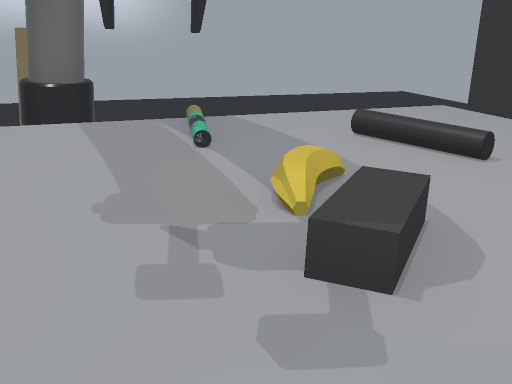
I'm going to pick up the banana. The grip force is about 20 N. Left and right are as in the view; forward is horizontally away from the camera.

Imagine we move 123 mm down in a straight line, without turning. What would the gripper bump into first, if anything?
The table
